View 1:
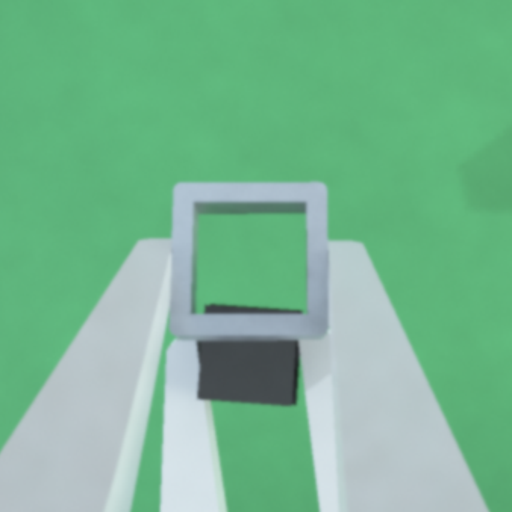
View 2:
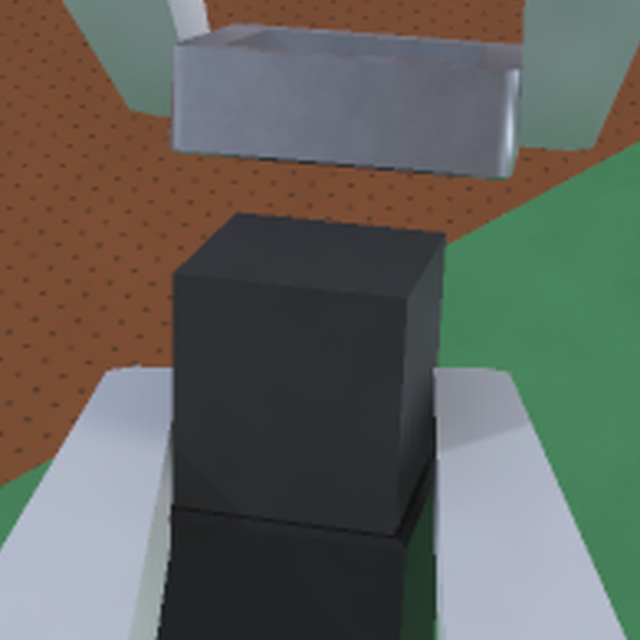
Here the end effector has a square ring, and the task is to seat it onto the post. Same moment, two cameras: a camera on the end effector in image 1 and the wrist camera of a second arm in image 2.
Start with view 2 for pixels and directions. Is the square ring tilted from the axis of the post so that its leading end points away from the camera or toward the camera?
Toward
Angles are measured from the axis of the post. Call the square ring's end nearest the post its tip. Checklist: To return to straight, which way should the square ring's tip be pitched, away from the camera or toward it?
The tip should be pitched 5.6° away from the camera.
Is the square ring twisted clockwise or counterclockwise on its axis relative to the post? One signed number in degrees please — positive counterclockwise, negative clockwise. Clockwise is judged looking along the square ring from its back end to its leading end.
4.3
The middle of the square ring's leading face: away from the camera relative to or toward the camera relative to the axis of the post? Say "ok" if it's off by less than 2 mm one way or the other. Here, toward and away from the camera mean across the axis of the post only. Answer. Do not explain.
Away
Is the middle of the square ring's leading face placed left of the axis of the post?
No
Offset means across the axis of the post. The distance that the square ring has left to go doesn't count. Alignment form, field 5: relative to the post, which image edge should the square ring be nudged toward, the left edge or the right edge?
Left edge
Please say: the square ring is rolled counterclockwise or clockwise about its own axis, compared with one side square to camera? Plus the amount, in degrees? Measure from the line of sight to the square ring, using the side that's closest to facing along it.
Clockwise, 6.7 degrees
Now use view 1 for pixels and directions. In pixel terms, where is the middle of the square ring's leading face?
[251, 266]
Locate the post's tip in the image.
[247, 355]
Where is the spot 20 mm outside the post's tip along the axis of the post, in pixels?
[240, 356]
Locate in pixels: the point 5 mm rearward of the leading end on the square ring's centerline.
[250, 261]
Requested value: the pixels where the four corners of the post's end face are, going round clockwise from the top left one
[204, 304], [298, 311], [291, 406], [196, 399]
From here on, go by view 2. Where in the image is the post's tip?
[316, 252]
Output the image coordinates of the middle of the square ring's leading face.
[358, 144]
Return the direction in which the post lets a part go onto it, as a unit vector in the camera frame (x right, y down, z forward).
[-0.04, 0.93, 0.37]
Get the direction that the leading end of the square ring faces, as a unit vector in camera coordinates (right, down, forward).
[-0.06, 0.96, 0.28]
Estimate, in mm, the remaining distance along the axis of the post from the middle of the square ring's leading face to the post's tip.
5.0 mm
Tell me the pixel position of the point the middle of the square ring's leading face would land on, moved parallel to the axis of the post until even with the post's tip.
[355, 199]
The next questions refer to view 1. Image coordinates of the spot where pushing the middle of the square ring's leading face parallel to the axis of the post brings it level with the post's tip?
[252, 269]
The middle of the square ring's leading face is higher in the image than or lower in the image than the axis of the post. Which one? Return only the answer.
Higher
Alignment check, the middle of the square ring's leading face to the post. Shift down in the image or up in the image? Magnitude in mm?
Down, 16.6 mm
